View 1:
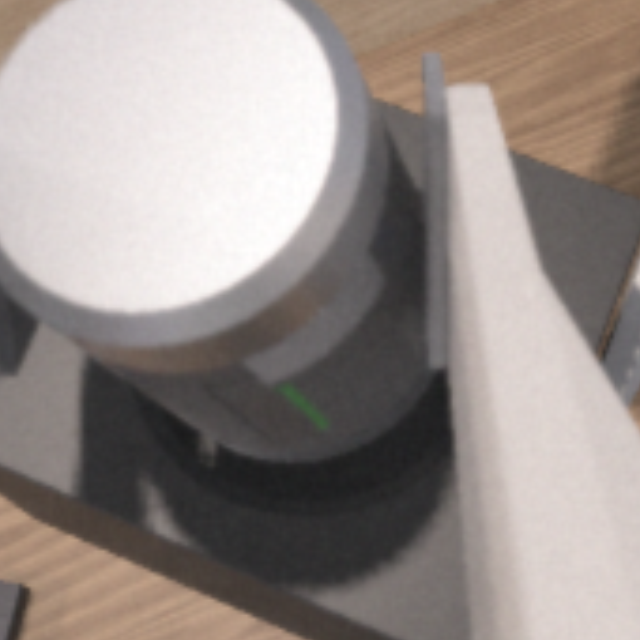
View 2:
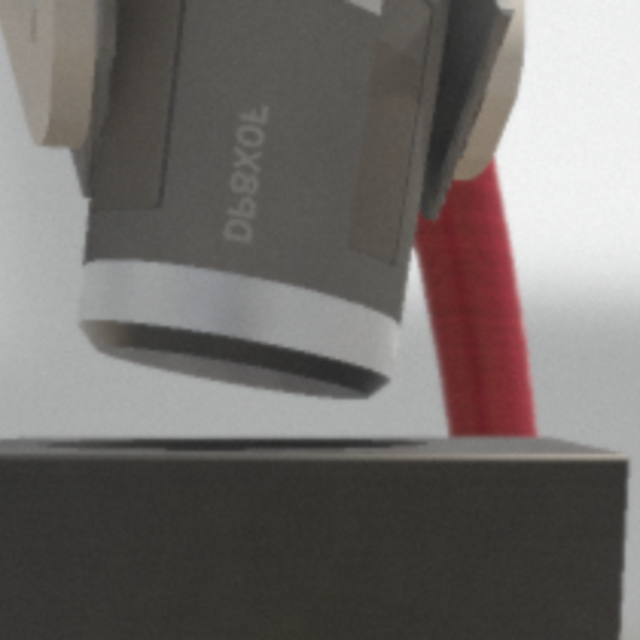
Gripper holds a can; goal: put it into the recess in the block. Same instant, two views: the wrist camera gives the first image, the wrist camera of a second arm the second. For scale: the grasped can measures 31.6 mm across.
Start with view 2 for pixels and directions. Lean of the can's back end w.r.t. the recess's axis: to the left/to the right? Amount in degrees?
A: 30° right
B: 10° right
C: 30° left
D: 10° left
B
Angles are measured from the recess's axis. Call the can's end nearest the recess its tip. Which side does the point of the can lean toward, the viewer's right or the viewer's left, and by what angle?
The viewer's left, 10°
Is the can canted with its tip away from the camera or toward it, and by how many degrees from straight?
Tip toward the camera, 3°
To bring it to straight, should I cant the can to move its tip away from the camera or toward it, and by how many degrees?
Tip away from the camera, 3°
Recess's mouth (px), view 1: (310, 329)
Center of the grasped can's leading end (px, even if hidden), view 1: (304, 312)
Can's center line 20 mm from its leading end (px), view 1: (253, 251)
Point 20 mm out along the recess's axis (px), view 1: (299, 270)
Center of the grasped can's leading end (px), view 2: (234, 374)
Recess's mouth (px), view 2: (235, 443)
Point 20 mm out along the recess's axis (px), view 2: (227, 233)
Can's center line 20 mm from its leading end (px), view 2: (261, 165)
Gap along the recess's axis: 6.7 mm
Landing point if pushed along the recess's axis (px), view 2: (237, 443)
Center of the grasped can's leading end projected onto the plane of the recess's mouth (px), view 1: (308, 330)
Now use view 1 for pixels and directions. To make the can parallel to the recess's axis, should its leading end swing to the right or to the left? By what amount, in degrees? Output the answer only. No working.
10° left
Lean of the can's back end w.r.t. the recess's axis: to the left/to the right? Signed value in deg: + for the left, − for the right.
10
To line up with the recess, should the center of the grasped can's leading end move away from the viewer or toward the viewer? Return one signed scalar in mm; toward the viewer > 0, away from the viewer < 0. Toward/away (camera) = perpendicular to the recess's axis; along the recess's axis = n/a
-0.1
